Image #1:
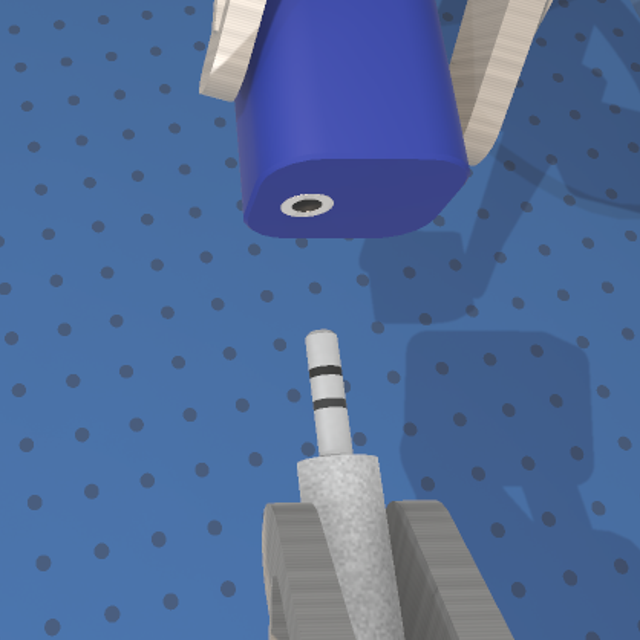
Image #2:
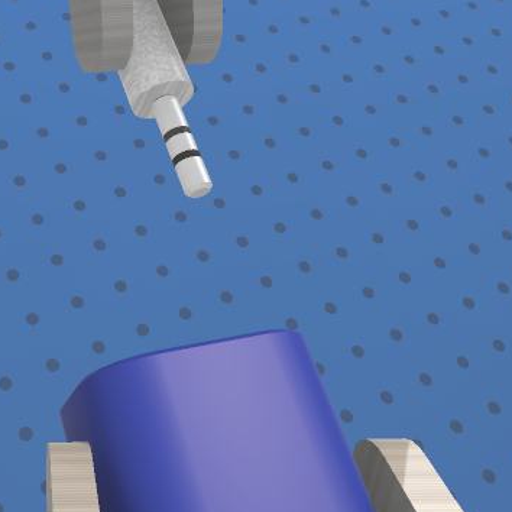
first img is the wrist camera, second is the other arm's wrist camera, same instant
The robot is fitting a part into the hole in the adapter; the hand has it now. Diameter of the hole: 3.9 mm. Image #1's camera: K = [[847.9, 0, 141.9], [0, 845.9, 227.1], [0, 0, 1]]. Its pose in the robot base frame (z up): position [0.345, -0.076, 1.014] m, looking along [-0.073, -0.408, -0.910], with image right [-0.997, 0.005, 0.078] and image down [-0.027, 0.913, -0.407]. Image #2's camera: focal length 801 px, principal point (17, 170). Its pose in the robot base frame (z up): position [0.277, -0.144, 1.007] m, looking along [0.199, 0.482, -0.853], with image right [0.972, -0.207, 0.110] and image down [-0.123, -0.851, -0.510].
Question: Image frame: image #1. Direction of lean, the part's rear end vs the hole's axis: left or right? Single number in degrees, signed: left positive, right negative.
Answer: -1.0
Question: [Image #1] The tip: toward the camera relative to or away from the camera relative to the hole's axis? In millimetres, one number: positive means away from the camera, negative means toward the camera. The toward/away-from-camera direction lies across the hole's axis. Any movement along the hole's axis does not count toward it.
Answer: -8
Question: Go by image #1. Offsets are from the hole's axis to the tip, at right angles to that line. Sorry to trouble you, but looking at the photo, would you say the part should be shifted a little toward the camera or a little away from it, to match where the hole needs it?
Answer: away
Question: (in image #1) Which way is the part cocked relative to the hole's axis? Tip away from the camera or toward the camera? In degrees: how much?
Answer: 0.3 deg toward
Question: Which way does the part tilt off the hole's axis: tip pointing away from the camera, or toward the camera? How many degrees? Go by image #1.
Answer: 0.3 deg toward
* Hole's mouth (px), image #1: (307, 205)
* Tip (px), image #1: (320, 332)
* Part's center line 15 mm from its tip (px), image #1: (338, 470)
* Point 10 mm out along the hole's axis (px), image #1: (315, 278)
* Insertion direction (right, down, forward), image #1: [-0.02, -0.91, 0.41]
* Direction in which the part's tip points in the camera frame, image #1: [-0.04, -0.91, 0.41]
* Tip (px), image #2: (200, 192)
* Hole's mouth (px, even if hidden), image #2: (217, 367)
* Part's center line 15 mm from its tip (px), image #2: (160, 93)
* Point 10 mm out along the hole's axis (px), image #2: (189, 288)
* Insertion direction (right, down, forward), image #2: [0.22, 0.85, -0.47]
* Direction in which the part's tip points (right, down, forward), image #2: [0.24, 0.85, -0.47]
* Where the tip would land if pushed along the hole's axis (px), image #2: (257, 344)
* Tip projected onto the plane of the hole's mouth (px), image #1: (303, 179)
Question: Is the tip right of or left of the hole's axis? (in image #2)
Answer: Right
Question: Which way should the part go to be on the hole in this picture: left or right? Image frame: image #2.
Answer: left
